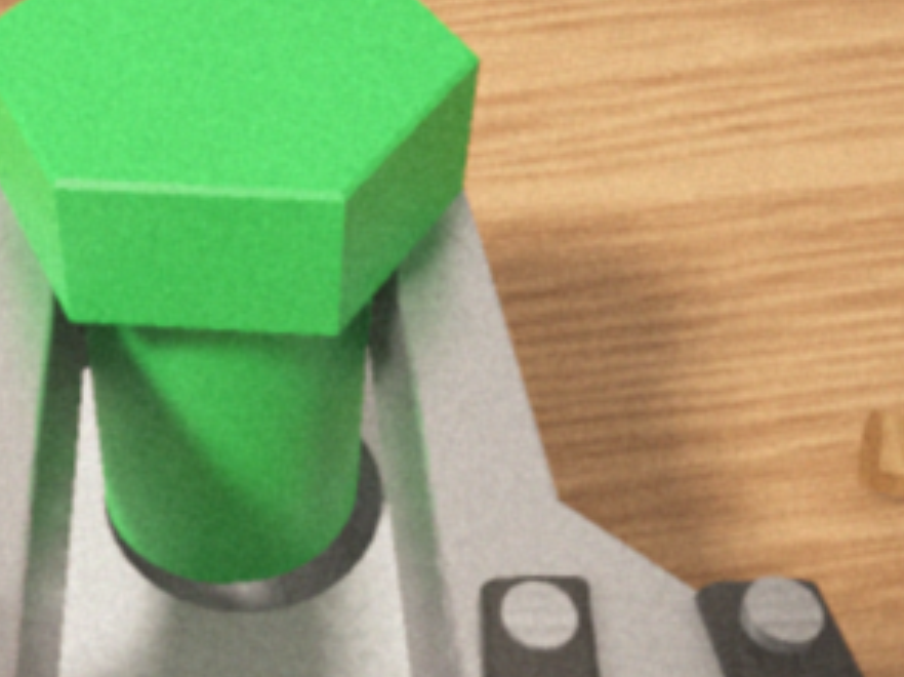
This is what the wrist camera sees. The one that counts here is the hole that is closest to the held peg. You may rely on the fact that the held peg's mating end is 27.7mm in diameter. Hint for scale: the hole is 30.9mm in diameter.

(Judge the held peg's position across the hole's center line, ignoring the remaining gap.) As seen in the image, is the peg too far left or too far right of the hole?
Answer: Too far left
